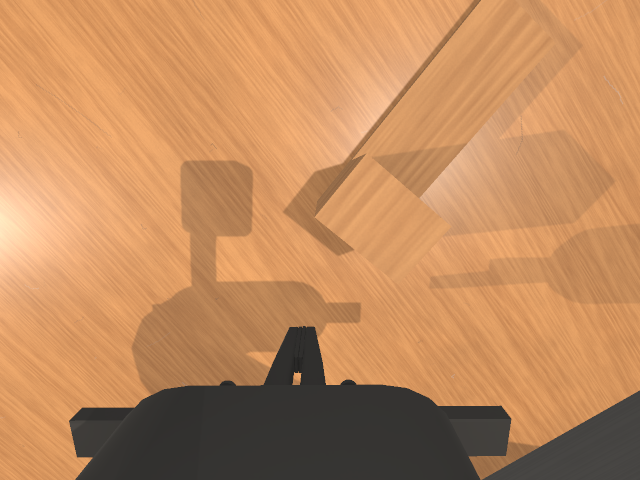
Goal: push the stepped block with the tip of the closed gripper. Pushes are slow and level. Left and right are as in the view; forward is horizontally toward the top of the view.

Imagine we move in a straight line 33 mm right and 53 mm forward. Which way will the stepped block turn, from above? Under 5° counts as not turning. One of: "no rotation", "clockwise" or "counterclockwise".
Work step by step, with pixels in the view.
The push goes from [302, 333] to [374, 226].
In the view, it goes mostly up.
The center of mass is at [402, 164]. Projected to the push's height, it's at [418, 162].
The push's line passes through the center of mass.
Pushing up, through the center of mass, slides it with almost no turn.
Answer: no rotation
